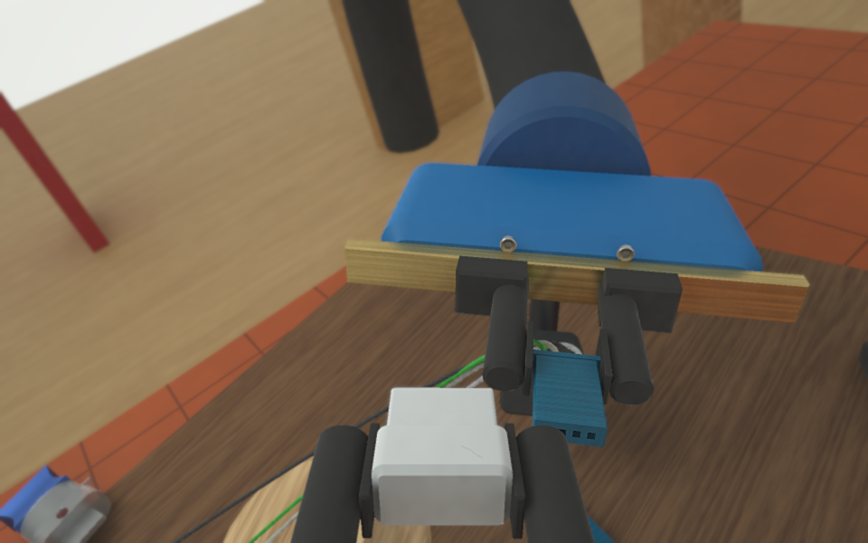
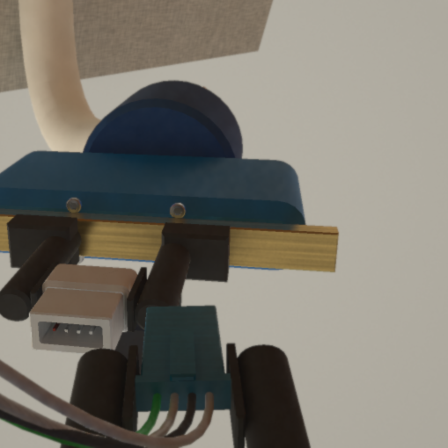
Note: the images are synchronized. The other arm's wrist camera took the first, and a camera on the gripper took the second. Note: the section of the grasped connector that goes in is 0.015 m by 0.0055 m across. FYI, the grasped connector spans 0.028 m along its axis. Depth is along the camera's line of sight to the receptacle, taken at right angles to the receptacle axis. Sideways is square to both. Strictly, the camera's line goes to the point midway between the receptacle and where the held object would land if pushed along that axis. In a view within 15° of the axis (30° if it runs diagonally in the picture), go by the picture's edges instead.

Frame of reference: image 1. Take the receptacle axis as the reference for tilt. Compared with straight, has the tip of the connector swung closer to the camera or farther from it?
closer
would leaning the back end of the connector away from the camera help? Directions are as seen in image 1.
no
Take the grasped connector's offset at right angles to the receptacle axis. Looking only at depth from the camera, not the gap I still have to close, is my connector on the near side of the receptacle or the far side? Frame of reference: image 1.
It's on the far side.
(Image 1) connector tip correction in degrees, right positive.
8
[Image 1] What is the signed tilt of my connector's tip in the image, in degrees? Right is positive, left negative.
-8°
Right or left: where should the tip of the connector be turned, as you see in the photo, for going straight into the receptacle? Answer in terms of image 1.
right
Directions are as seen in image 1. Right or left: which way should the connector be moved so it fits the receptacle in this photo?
left
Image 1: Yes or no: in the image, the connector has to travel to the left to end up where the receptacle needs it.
Yes
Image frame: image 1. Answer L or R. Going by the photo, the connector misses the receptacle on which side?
R
